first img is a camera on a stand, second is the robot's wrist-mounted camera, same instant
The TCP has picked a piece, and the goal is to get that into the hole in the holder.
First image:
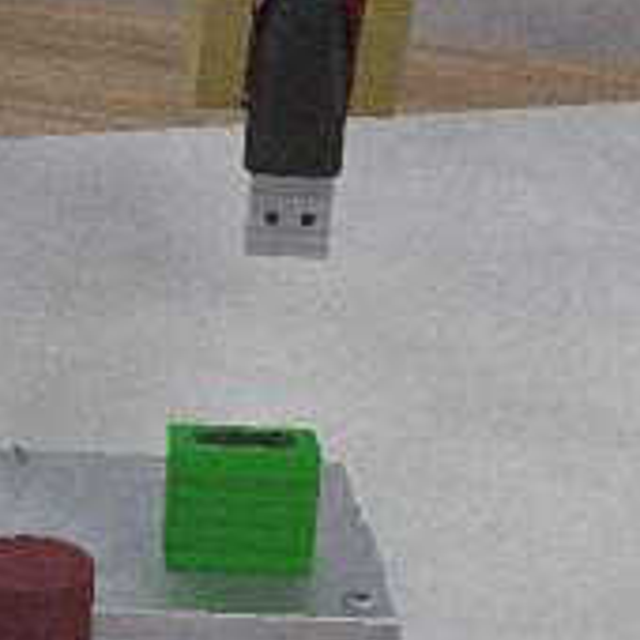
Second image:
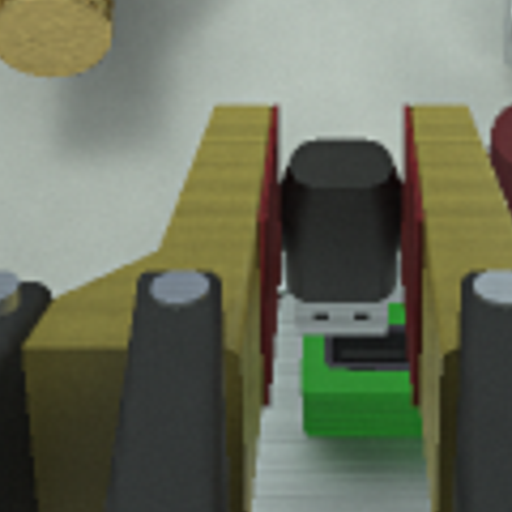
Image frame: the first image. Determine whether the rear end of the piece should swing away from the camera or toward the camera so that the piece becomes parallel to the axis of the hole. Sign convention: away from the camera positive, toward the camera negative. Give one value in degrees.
1
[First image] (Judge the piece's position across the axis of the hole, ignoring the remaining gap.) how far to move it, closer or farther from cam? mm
closer, 7.9 mm
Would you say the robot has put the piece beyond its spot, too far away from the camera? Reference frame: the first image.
Yes
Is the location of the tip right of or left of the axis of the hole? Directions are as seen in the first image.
right
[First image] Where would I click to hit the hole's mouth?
(244, 439)
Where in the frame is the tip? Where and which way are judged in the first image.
(285, 254)
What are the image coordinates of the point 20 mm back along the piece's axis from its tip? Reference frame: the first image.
(296, 116)
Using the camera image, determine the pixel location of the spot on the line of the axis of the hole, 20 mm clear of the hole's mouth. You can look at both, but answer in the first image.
(253, 304)
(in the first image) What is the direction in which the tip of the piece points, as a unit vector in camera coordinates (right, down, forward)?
[-0.07, 0.93, 0.37]
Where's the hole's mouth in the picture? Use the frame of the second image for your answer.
(372, 347)
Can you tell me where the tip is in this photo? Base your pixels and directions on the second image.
(341, 320)
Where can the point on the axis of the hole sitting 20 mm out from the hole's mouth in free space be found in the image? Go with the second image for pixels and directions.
(375, 288)
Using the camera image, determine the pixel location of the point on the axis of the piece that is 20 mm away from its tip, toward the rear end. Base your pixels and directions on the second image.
(341, 244)
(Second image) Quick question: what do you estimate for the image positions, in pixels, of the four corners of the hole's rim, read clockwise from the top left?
(331, 330), (413, 331), (414, 363), (331, 363)
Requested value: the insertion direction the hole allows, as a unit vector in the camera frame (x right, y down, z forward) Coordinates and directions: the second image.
[0.00, 0.66, 0.75]
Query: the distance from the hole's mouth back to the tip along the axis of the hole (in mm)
25.9 mm
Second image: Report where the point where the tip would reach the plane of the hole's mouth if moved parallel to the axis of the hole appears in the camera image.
(341, 395)
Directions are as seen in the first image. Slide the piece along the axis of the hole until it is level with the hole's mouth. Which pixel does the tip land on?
(273, 426)
